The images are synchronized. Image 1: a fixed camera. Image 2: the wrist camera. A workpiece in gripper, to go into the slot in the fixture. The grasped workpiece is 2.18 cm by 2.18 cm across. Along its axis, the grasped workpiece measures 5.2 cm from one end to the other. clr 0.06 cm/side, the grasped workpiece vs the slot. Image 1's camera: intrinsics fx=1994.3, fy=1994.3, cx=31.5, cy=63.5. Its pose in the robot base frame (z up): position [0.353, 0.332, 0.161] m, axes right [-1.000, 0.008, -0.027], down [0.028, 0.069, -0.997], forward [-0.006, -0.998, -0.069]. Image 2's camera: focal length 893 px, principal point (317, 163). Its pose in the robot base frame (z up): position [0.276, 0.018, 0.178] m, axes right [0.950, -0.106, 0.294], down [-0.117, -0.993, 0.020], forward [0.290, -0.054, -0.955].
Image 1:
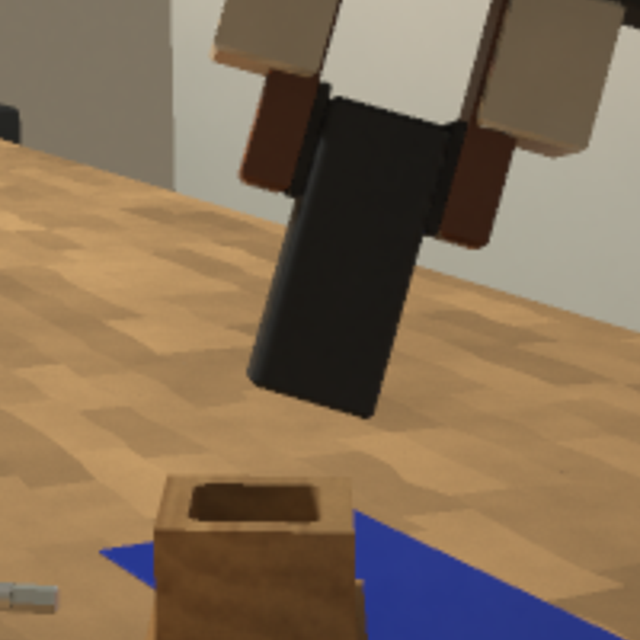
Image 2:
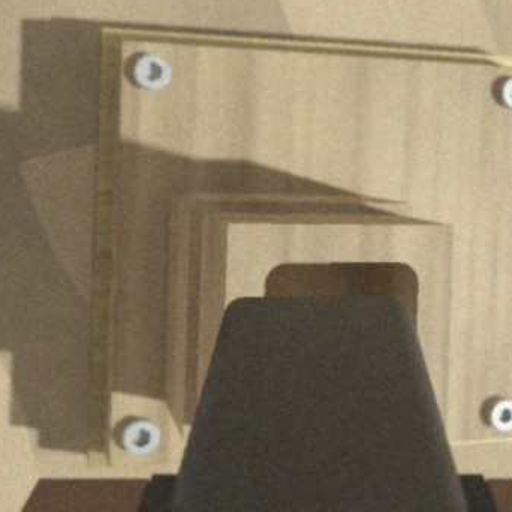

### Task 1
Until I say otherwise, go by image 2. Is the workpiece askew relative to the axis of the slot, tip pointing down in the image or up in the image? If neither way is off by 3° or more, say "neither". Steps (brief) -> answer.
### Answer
Tip at (317, 381)
20 mm back along its center line: (317, 470)
If it were straight, that would be at (378, 433)
The difference has a component of 34.2 px down in the image
At about 10.23 px/mm, that's 34.2 / 10.23 = 3.3 mm
Its back end leans asin(3.3 / 20) = 9° that way, so its tip points up in the image
=> Up

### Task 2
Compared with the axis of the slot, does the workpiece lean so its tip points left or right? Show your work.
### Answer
Tip at (317, 381)
20 mm back along its center line: (317, 470)
If it were straight, that would be at (378, 433)
The difference has a component of 56.9 px left
At about 9.8 px/mm, that's 56.9 / 9.8 = 5.8 mm
Its back end leans asin(5.8 / 20) = 17° that way, so its tip points right
=> Right

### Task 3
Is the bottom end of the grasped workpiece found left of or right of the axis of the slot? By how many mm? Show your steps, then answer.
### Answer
Tip at (317, 381), slot at (341, 343)
Gap along the axis ≈ 18.6 mm
Pushed straight in, it lands at (278, 347)
Its miss has a component of 63.5 px left
Scale that way ≈ 6.85 px/mm
Offset = 63.5 / 6.85 = 9.3 mm
=> Left, 9.3 mm

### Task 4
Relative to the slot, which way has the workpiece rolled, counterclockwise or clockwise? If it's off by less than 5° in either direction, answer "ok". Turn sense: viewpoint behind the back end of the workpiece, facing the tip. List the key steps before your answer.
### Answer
Across its tip, its midline runs from (233, 381) to (401, 381)
Matched to the slot, that would run from (233, 376) to (401, 386)
So it's rolled about 3° counterclockwise
=> ok

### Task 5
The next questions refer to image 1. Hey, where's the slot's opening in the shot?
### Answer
(255, 502)

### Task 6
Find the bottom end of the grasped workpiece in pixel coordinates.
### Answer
(306, 398)

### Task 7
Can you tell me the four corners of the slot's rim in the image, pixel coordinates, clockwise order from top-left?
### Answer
(194, 483), (321, 484), (322, 522), (186, 520)

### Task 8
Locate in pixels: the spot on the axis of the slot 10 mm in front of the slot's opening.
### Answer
(254, 446)

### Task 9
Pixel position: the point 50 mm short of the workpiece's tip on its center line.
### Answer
(382, 126)

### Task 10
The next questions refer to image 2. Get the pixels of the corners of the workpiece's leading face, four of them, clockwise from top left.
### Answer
(232, 301), (403, 301), (400, 458), (235, 458)

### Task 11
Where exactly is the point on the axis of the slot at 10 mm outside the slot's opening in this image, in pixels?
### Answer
(365, 359)

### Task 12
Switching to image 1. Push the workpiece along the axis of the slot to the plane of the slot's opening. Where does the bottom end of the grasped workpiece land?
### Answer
(308, 502)
